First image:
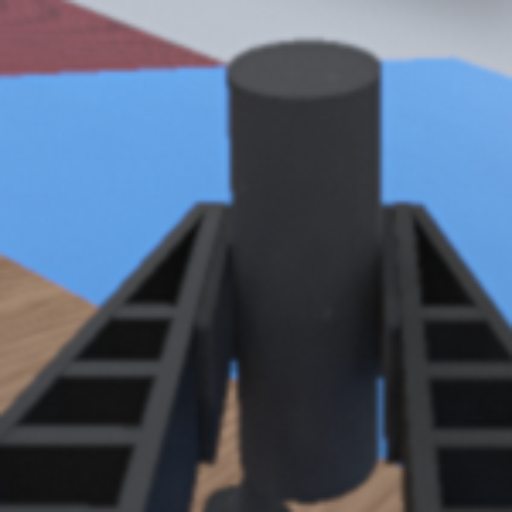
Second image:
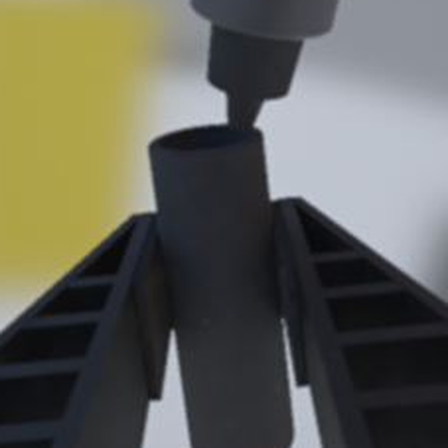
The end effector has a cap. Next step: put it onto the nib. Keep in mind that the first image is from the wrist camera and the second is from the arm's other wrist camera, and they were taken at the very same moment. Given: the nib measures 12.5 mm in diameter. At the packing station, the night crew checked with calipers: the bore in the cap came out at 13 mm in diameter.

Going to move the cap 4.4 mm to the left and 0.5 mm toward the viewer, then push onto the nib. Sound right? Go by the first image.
Not yet. Tilt the cap's back end 14 degrees to the right and 13 degrees away from the viewer, pivoting on its leading end. Then make that move, and push it straight on.
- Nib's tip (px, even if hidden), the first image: [265, 465]
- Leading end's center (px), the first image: [309, 452]
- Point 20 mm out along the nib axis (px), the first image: [312, 300]
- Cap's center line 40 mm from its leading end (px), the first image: [305, 130]
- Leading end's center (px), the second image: [205, 137]
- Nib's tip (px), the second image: [240, 124]
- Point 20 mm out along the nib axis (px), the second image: [217, 243]
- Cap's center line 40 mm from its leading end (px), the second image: [236, 391]
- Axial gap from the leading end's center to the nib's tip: 2.7 mm
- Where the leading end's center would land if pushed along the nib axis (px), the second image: [208, 119]
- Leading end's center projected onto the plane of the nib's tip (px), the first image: [303, 474]
